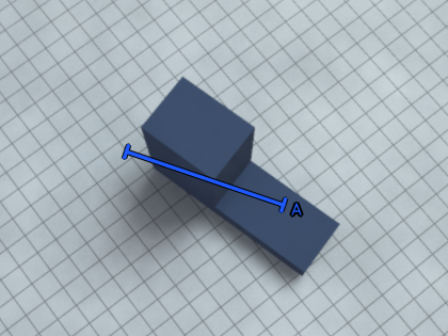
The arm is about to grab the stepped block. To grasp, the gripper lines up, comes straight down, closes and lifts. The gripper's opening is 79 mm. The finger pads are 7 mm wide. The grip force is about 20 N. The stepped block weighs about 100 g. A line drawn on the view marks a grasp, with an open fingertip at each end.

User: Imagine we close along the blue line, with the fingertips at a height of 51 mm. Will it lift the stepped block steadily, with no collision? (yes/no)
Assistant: no
